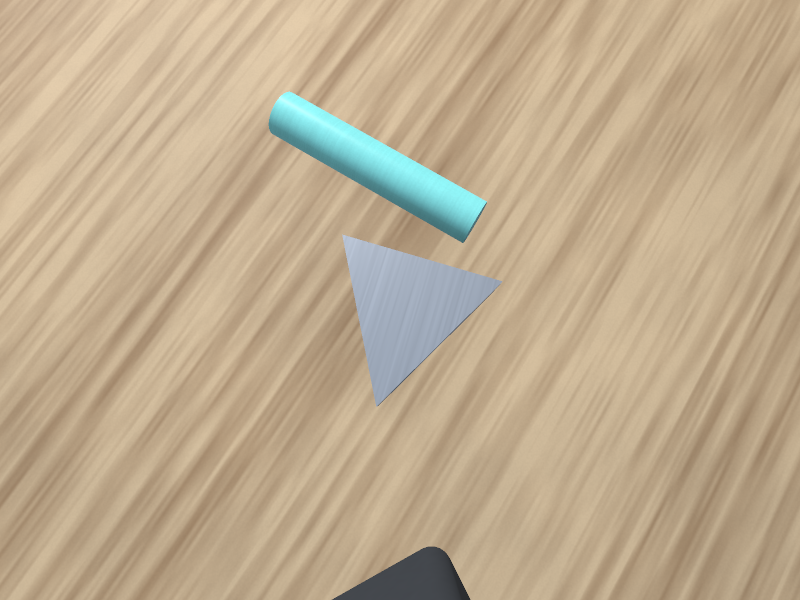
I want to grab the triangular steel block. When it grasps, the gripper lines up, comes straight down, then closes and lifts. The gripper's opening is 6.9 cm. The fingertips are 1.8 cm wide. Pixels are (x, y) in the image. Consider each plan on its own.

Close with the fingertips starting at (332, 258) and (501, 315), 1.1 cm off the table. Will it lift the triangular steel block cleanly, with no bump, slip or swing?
Yes

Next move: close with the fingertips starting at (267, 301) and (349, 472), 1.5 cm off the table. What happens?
The fingers miss it, and close on air.

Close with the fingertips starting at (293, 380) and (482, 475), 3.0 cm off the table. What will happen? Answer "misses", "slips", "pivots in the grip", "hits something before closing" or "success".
misses
